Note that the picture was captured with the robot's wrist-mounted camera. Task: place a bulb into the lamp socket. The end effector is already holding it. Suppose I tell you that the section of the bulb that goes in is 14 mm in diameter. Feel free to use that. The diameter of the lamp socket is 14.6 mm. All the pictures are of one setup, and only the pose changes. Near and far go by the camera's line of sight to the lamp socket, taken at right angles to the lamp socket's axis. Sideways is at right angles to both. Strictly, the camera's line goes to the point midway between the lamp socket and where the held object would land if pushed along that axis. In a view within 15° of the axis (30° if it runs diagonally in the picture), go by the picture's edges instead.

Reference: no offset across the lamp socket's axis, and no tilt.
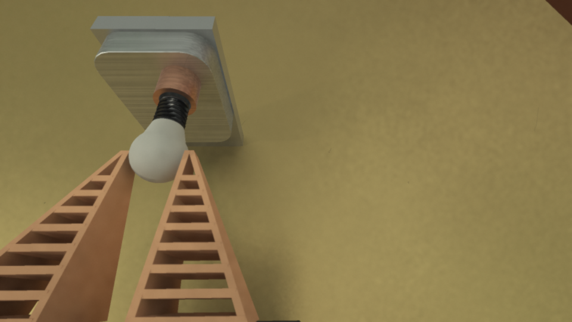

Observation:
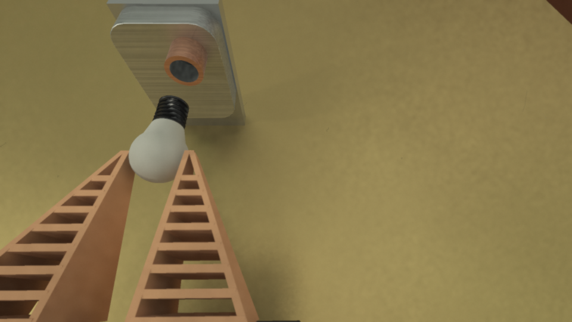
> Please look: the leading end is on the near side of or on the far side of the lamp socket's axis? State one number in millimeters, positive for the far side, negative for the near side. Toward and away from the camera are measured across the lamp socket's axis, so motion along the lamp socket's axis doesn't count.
0
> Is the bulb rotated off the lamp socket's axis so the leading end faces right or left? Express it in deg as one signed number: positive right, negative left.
0
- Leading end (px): (174, 104)
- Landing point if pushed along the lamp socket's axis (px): (183, 71)
